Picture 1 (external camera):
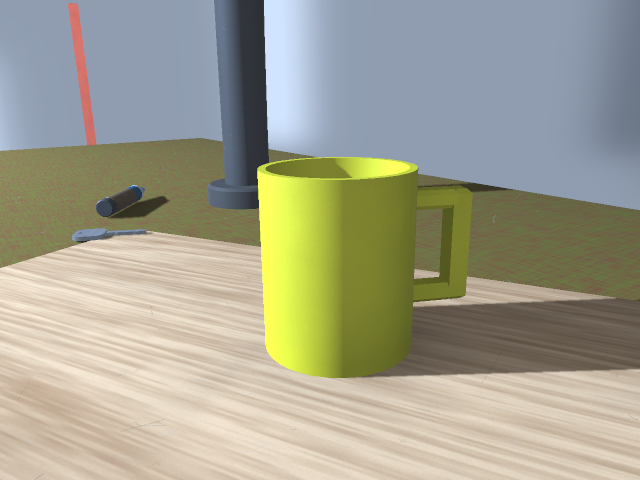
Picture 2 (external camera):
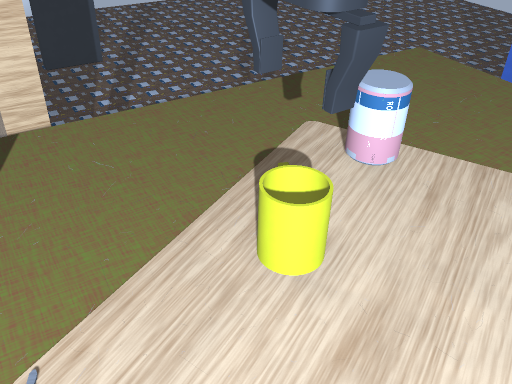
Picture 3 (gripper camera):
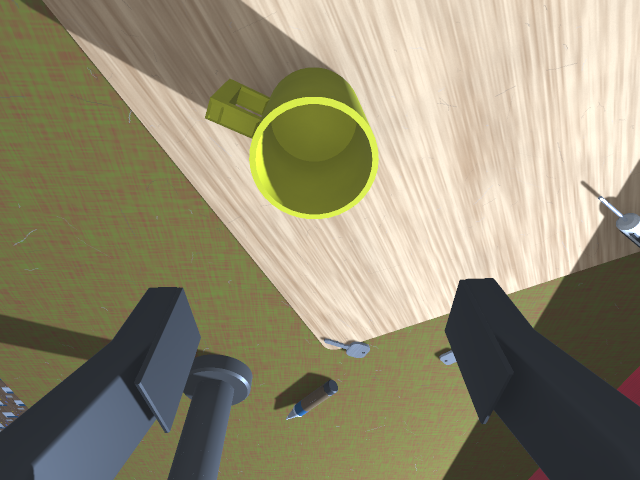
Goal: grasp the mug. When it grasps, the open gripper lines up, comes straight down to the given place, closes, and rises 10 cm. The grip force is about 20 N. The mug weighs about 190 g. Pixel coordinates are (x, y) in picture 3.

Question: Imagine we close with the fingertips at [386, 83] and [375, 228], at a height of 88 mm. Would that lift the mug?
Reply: No
